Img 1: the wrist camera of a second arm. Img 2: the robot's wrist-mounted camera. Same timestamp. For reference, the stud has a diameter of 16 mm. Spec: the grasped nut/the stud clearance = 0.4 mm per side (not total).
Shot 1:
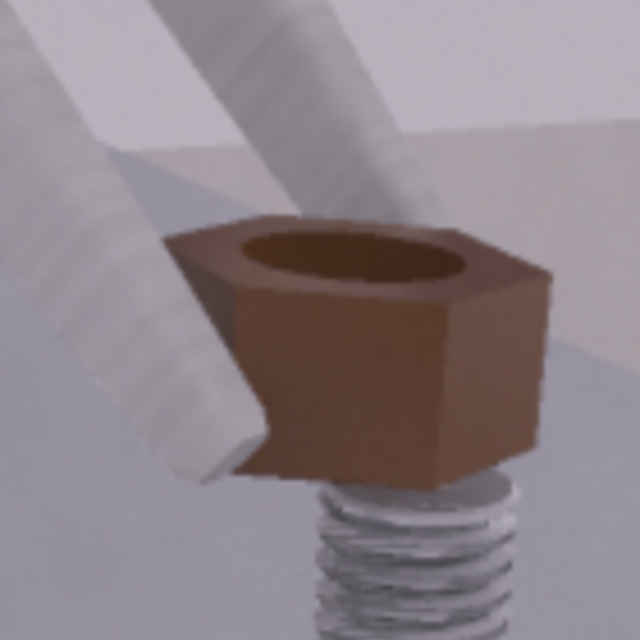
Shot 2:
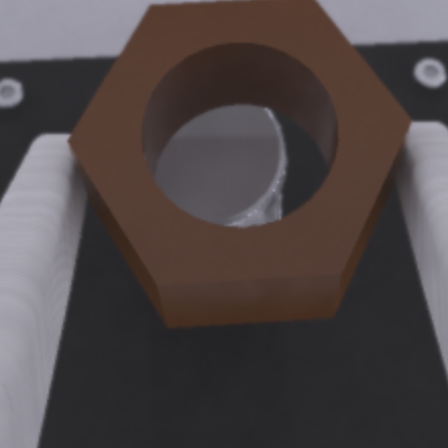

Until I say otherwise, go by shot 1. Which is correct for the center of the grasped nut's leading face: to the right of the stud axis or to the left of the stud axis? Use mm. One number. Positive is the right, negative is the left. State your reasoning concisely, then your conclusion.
Bottom at (343, 435), stud at (419, 480)
Gap along the axis ≈ 3.2 mm
Pushed straight on, it lands at (341, 475)
Its miss has a component of 78.2 px to the left
Scale that way ≈ 12.97 px/mm
Offset = 78.2 / 12.97 = 6.0 mm
So: -6.0
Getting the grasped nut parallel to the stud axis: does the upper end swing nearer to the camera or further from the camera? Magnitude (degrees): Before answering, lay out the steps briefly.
If it were straight, the grasped nut would be seen about 73° from end-on
It's seen about 74° from end-on
Its upper end leans 74 - 73 = 1° further from the camera, so its bottom points nearer to the camera
So: nearer, 1 deg
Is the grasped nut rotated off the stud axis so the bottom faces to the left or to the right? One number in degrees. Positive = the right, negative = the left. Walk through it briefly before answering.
Bottom at (343, 435)
10 mm back along its center line: (351, 304)
If it were straight, that would be at (348, 305)
The difference has a component of 2.1 px to the right
At about 13.41 px/mm, that's 2.1 / 13.41 = 0.2 mm
Its upper end leans asin(0.2 / 10) = 1° that way, so its bottom points to the left
So: -1
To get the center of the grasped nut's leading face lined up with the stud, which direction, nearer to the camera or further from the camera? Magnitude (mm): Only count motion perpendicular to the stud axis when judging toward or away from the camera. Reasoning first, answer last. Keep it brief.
Shot 1: bottom at (343, 435), stud at (419, 480)
Shot 2: bottom at (241, 186), stud at (207, 149)
Let g be the gap along the axis, d the offset away from shot 1's camera, and s the offset to the right in shot 1
s ≈ -6.0 mm
In shot 1 it looks 3.0 mm out along the axis: 0.95 g + 0.31 d + 0.01 s = 3.0
In shot 2 it looks 3.2 mm across the axis (right is positive): -0.84 d - 0.55 s = 3.2
Solving: g = 3.2 mm, d = 0.1 mm
So: nearer, 0.1 mm
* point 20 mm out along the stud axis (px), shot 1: (435, 218)
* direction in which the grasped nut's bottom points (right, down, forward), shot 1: [-0.08, 0.89, 0.45]
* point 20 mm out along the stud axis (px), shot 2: (205, 61)
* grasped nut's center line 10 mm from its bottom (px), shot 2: (240, 146)
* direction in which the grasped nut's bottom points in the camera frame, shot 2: [0.02, 0.52, 0.85]
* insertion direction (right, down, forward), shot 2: [0.00, 0.52, 0.85]
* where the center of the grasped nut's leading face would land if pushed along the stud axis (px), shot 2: (241, 198)
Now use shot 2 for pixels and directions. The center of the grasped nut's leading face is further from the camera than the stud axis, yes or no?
no
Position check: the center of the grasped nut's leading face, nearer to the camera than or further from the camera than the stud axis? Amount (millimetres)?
nearer, 5.0 mm
